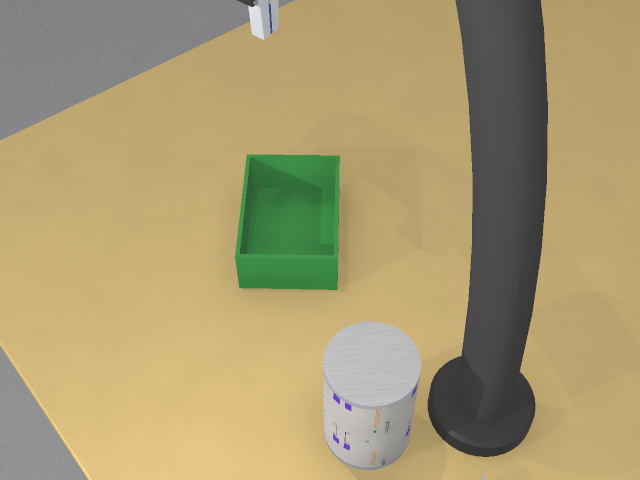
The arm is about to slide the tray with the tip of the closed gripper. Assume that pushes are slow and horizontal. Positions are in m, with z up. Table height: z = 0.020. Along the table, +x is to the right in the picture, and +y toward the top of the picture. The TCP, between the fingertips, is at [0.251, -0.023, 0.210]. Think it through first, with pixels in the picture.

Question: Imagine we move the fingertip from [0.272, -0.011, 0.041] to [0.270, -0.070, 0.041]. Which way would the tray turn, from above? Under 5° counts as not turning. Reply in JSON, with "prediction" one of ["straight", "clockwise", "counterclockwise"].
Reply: Center of mass: [291, 224]
Path: [294, 154] to [291, 195]
Looking along the push, its line passes 0.001 m right of the center of mass.
That leaves almost no lever to turn it.
Answer: {"prediction": "straight"}
